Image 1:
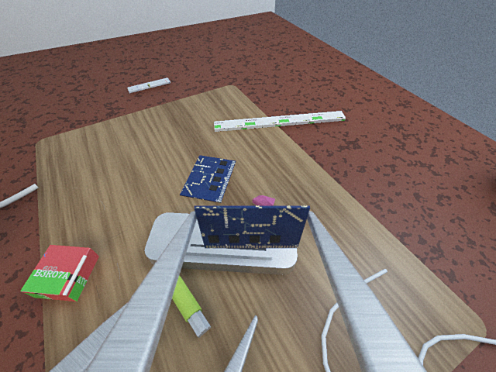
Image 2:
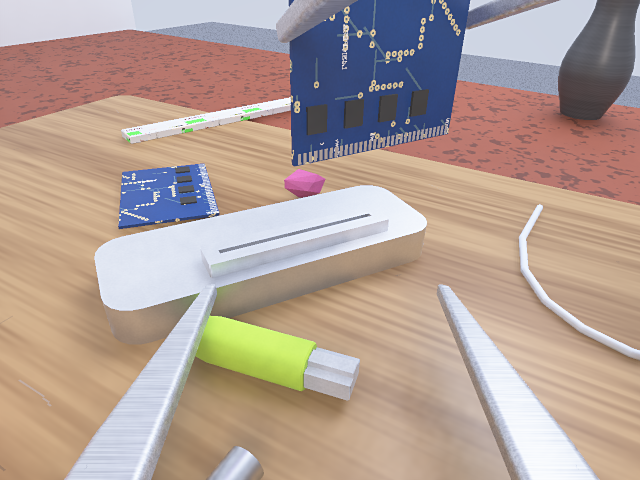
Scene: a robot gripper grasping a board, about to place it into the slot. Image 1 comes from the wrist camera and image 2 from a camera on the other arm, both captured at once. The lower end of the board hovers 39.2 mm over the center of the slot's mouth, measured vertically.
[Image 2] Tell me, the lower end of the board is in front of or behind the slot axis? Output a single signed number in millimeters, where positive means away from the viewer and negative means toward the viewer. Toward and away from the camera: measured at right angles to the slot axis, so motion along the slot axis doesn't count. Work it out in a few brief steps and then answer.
Image 2: bottom at [377, 148], slot at [300, 231]
Image 1: bottom at [251, 247], slot at [228, 247]
Let g be the gap along the axis, d the offset away from image 2's camera, and s the offset to the right in image 2
s ≈ 27.8 mm
In image 2 it looks 29.6 mm out along the axis: 0.85 g + 0.52 d - 0.05 s = 29.6
In image 1 it looks 16.7 mm across the axis (right is positive): 0.7 d + 0.72 s = 16.7
Solving: g = 39.4 mm, d = -4.7 mm
Final answer: -4.7

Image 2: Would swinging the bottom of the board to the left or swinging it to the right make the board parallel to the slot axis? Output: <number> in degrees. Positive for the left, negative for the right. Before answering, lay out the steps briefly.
Bottom at [377, 148]
30 mm back along its center line: [384, 58]
If it were straight, that would be at [385, 59]
The difference has a component of 0.8 px to the left
At about 3.13 px/mm, that's 0.8 / 3.13 = 0.3 mm
Its top leans asin(0.3 / 30) = 1° that way, so its bottom points to the right
Final answer: +1

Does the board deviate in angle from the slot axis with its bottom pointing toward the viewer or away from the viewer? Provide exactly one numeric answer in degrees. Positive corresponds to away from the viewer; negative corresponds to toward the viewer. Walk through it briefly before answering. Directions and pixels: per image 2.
If it were straight, the board would be seen about 69° from end-on
It's seen about 70° from end-on
Its top leans 70 - 69 = 1° away from the viewer, so its bottom points toward the viewer
Final answer: -1

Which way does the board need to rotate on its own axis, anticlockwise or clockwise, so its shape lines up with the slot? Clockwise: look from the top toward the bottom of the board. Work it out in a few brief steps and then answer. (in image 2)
Across its bottom, its midline runs from [296, 165] to [444, 134]
Matched to the slot, that would run from [293, 163] to [448, 135]
So it's rolled about 4° anticlockwise
Final answer: Clockwise

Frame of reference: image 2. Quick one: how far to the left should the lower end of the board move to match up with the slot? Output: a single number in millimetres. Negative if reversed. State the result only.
+27.8

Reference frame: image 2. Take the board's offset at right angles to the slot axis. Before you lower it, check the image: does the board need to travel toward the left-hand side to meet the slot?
Yes
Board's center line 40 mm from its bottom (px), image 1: [251, 216]
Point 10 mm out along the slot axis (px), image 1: [227, 242]
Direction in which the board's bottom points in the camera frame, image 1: [0.00, 0.66, 0.75]
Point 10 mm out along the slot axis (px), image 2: [300, 210]
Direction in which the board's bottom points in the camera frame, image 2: [-0.01, 0.85, 0.52]
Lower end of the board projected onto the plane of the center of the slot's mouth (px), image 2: [368, 240]
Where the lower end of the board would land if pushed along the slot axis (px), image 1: [251, 268]
